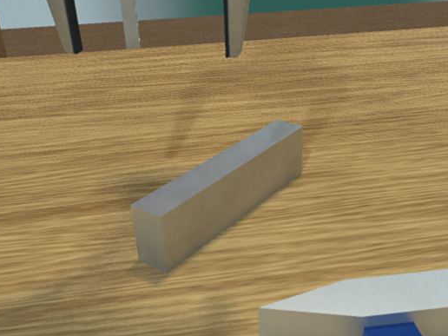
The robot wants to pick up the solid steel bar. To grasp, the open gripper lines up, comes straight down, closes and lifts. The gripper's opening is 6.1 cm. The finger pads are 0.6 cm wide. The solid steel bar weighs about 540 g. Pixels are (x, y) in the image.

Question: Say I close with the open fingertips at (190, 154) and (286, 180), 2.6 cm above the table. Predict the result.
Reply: It's held firmly, and lifts cleanly.
